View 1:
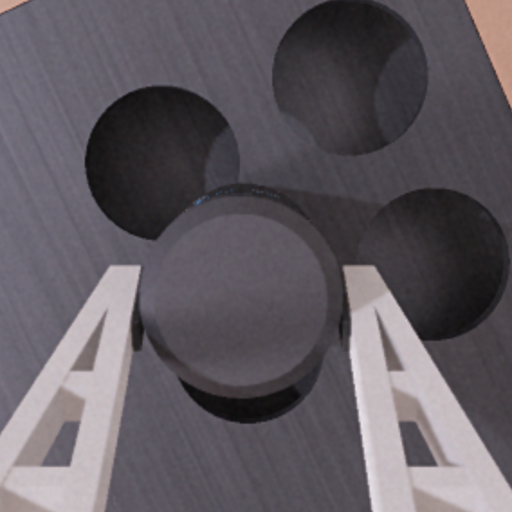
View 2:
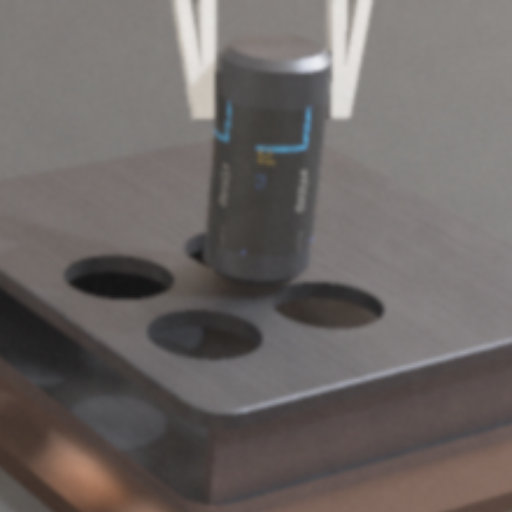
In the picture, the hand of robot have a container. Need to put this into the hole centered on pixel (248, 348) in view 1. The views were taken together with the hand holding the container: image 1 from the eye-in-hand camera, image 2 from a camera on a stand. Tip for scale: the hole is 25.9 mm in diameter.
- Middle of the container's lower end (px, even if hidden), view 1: (244, 256)
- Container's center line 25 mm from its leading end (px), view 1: (242, 274)
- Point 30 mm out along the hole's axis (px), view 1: (247, 381)
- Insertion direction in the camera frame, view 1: [0.00, -0.10, 0.99]
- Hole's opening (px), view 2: (238, 250)
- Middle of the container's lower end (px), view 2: (255, 268)
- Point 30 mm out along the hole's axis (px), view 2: (250, 130)
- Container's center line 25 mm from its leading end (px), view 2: (265, 165)
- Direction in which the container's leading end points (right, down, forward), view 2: [-0.03, 0.87, 0.50]
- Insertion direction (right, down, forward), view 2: [-0.03, 0.85, 0.52]
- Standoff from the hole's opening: 2.5 mm
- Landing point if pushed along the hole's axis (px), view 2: (254, 278)
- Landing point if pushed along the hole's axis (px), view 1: (244, 255)
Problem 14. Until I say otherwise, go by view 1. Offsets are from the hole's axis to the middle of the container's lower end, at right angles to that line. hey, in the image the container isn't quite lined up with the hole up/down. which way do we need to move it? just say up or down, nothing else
down
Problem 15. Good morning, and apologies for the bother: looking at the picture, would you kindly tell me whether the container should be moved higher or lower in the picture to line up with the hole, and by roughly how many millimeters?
Lower, by 15.8 mm
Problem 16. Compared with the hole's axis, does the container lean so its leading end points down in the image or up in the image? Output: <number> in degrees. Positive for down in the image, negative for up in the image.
-2
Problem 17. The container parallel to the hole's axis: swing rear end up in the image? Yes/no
Yes
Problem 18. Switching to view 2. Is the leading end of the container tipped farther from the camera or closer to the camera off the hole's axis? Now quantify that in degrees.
2 degrees closer
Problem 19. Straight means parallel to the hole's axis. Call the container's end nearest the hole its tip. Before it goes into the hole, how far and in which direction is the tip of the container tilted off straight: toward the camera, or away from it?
2° toward the camera
